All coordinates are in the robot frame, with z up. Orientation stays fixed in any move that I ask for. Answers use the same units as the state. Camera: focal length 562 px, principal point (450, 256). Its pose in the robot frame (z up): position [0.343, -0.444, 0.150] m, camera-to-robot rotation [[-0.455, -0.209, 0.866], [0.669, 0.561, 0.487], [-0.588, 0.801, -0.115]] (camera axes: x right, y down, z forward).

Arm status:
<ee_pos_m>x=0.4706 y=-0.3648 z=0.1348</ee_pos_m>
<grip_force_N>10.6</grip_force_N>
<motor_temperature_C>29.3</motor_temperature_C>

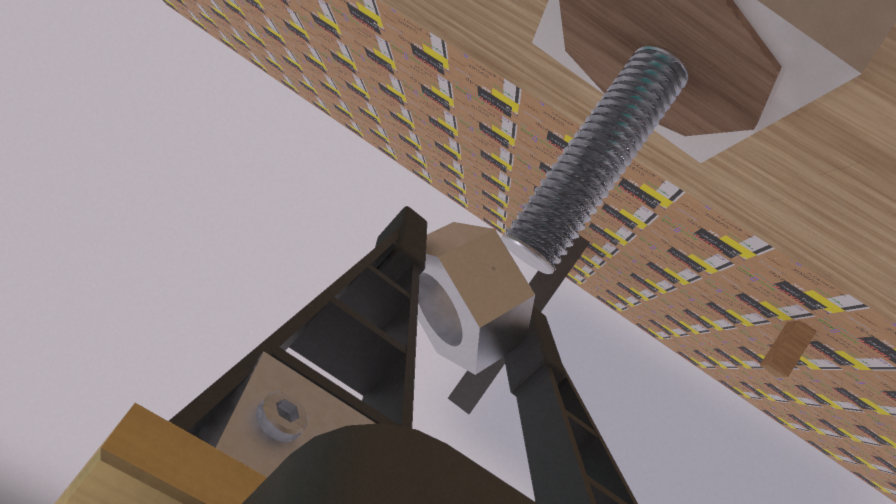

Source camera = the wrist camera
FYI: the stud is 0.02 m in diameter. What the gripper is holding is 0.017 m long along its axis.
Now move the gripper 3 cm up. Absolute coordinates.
x=0.4706 y=-0.3648 z=0.1648
